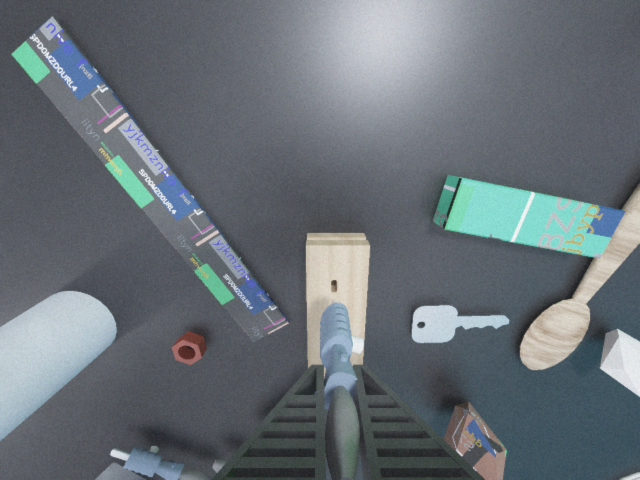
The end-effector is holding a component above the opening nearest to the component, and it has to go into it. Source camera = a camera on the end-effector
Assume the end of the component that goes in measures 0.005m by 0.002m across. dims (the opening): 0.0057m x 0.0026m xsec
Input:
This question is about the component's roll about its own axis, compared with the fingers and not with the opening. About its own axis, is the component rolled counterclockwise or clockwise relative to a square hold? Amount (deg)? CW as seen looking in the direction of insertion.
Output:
clockwise, 16 degrees
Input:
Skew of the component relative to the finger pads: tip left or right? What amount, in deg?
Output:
right, 1 degree
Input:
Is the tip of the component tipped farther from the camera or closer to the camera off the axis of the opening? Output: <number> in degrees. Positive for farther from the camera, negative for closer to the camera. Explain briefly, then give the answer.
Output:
If it were straight, the component would be seen about 32° from end-on
It's seen about 31° from end-on
Its back end leans 32 - 31 = 1° closer to the camera, so its tip points farther from the camera
Final answer: 1
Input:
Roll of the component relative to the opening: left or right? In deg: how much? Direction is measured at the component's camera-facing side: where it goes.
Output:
right, 16 degrees
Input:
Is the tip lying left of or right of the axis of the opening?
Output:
left
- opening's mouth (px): (334, 286)
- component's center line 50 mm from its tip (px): (342, 439)
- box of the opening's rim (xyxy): [330, 279, 337, 292]
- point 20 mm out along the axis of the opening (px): (336, 314)
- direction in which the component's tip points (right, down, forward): [0.01, -0.32, 0.95]
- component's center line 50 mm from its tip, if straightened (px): (344, 441)
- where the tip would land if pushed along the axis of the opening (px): (331, 288)
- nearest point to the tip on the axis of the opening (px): (335, 301)
